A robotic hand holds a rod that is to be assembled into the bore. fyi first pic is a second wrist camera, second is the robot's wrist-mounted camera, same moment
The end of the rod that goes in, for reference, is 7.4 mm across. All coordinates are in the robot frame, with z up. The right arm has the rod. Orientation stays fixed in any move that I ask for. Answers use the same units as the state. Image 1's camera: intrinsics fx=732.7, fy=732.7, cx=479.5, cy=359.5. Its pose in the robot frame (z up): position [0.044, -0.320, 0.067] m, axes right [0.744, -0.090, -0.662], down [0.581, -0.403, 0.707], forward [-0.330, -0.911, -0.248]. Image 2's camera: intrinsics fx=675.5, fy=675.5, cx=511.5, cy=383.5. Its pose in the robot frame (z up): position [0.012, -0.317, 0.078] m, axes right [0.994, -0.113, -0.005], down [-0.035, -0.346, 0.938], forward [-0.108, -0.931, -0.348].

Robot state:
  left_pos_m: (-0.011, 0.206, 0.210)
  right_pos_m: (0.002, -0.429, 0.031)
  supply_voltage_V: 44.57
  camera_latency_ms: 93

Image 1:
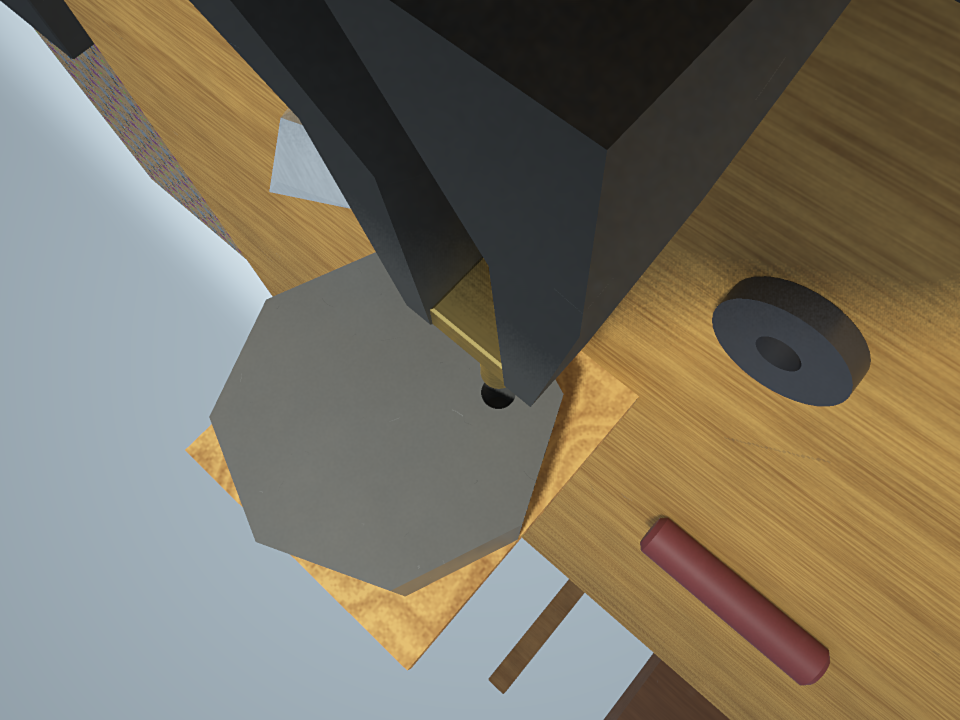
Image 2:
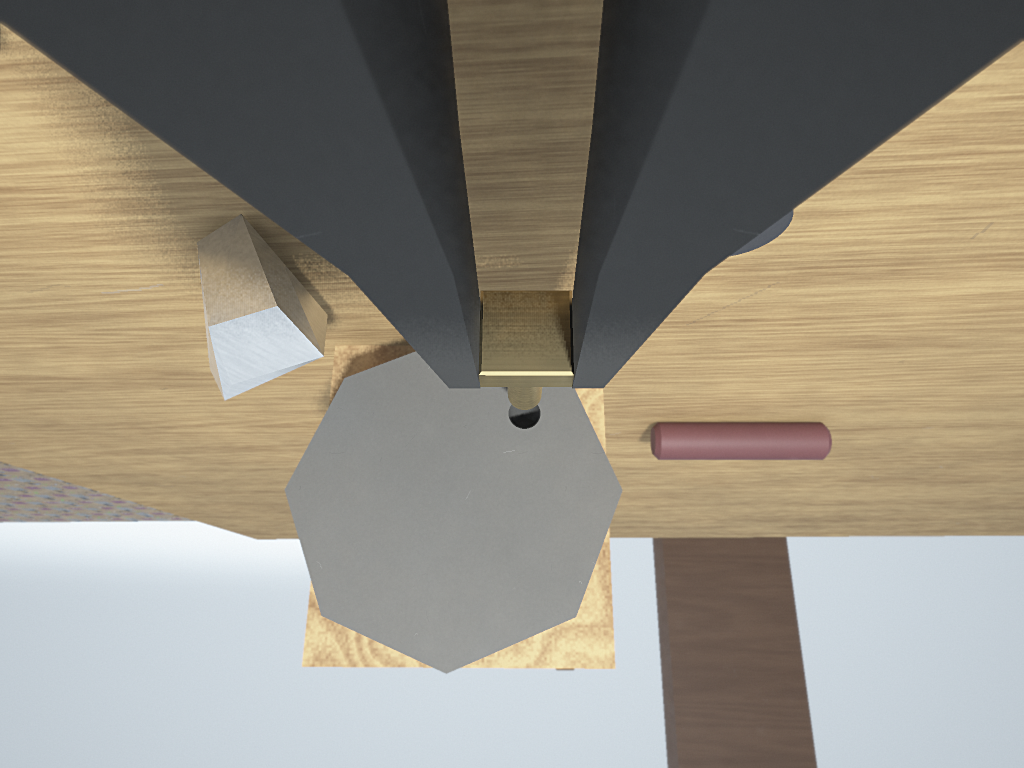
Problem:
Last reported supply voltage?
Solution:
44.57 V

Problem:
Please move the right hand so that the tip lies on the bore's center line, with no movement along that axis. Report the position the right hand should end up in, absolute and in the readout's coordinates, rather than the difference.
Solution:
(0.002, -0.429, 0.031)
